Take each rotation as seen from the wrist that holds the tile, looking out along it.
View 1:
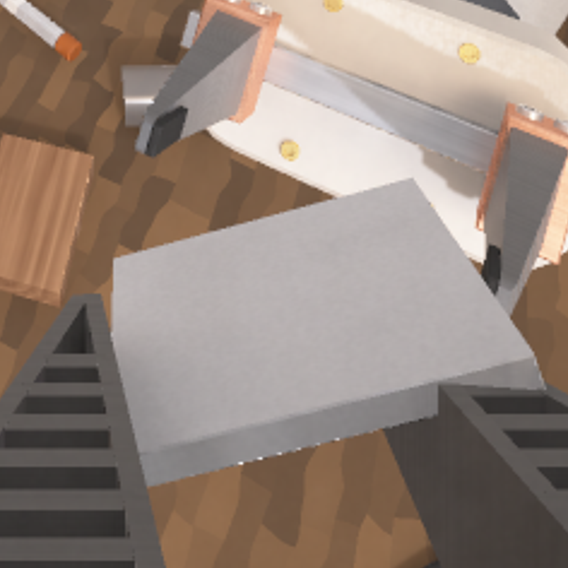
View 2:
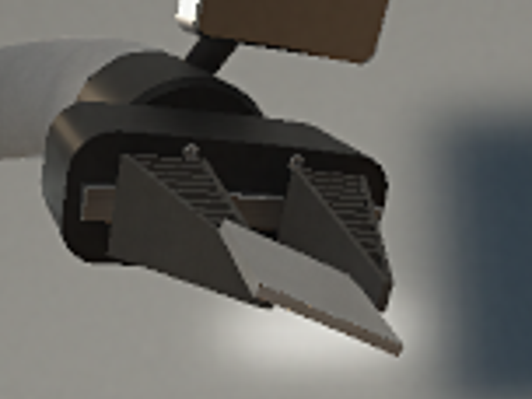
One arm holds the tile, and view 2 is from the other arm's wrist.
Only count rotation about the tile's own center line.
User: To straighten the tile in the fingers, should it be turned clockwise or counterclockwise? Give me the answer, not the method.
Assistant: clockwise
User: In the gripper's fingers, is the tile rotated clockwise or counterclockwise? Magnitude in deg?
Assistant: 18° counterclockwise
